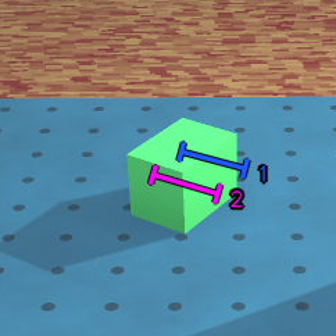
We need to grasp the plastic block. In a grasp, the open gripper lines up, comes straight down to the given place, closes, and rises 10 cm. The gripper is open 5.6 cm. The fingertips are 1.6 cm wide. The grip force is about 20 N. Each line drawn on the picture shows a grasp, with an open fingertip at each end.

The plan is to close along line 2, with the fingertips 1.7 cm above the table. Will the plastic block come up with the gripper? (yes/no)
yes
